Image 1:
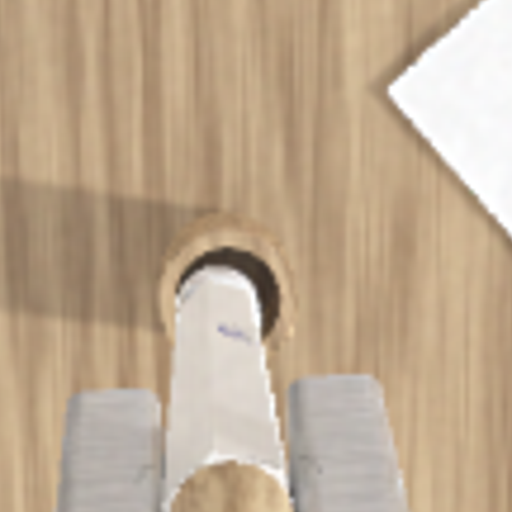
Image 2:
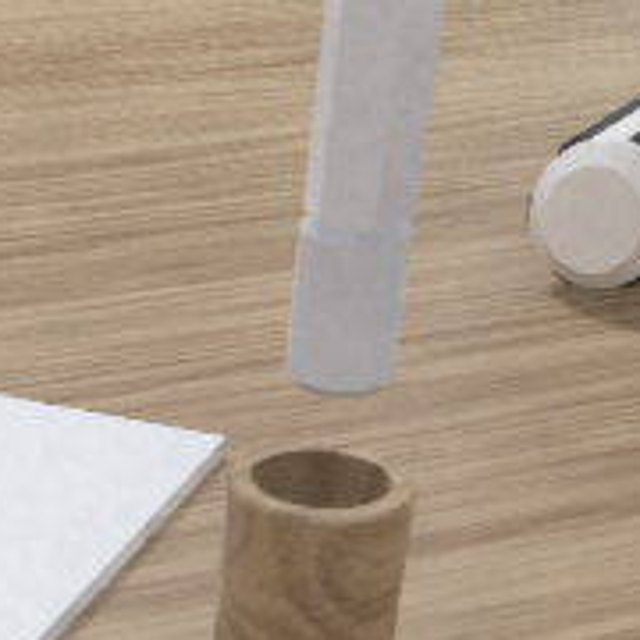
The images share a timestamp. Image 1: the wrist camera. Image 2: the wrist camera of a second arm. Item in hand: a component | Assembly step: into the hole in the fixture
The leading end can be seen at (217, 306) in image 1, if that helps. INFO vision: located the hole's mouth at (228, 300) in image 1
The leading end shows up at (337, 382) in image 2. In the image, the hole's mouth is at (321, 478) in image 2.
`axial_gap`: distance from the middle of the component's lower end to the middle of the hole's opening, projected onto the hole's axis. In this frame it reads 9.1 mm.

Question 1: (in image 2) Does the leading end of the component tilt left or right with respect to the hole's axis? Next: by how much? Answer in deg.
0°
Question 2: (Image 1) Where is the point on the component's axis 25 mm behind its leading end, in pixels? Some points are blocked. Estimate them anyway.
(219, 333)
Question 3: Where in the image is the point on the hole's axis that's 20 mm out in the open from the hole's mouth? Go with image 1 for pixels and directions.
(230, 320)
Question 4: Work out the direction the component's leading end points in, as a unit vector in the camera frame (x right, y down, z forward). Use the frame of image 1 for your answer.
[-0.02, -0.25, 0.97]
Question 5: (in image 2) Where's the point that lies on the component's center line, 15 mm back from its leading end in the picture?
(360, 197)
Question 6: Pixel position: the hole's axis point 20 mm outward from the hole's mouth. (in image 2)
(348, 245)
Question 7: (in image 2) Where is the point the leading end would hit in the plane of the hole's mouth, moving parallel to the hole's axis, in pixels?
(325, 484)
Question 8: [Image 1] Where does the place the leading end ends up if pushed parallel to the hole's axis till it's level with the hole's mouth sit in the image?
(216, 298)
